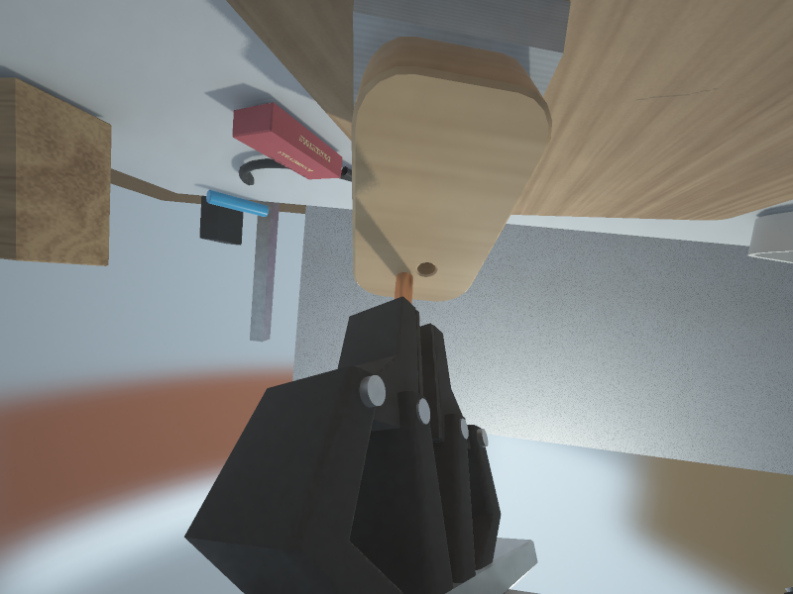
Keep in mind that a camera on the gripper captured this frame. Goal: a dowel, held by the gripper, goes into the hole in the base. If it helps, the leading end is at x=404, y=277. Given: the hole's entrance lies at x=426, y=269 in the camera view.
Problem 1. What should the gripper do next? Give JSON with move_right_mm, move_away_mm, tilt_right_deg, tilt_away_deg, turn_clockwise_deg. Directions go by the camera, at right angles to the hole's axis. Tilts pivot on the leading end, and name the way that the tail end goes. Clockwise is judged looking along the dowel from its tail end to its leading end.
{"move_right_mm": 7.0, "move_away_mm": -3.1, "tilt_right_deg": 2, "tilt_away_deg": 3, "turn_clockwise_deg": 0}
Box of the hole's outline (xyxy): [417, 263, 435, 275]
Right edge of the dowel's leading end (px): x=412, y=277
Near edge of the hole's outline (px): x=426, y=263
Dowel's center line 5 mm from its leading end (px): x=403, y=288
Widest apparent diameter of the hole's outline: 18 px
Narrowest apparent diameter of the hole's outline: 12 px
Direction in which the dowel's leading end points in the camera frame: [0.07, -0.80, 0.60]
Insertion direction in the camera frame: [0.03, -0.83, 0.56]
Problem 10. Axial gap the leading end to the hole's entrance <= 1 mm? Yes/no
Yes
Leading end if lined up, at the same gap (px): x=426, y=270
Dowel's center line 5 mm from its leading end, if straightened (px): x=404, y=289
